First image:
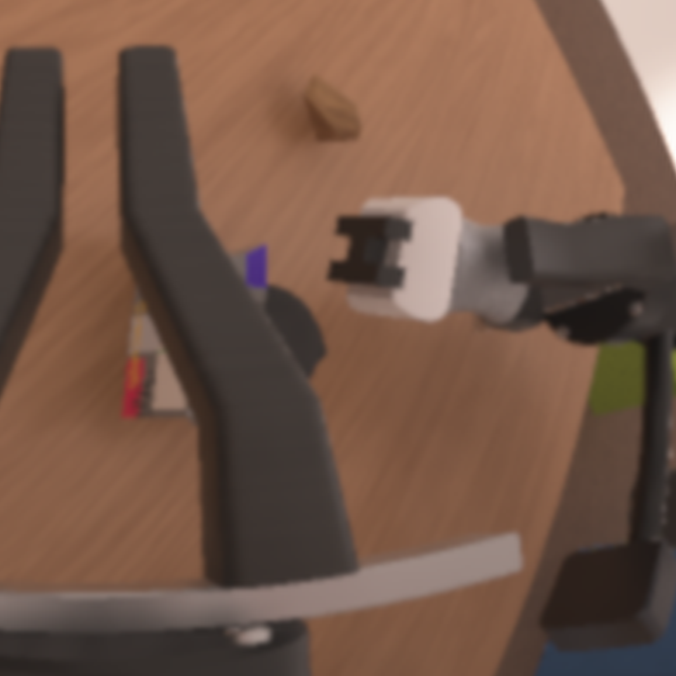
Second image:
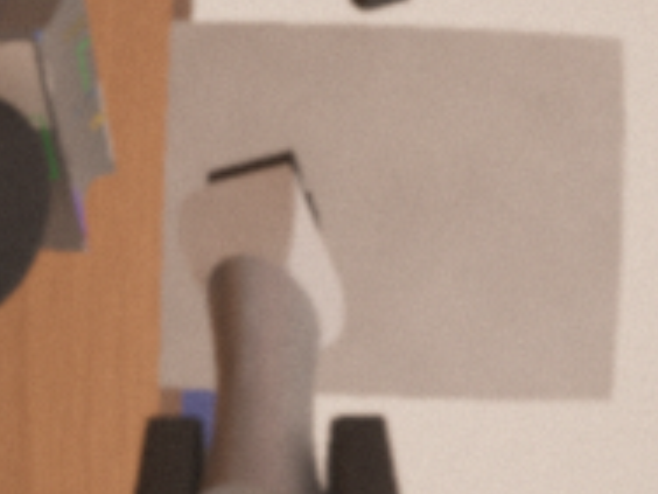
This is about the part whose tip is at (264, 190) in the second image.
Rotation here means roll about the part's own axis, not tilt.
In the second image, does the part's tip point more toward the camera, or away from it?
Away
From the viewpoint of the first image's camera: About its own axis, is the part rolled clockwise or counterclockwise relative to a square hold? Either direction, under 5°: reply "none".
Clockwise
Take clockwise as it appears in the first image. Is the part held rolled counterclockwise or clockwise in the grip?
Clockwise
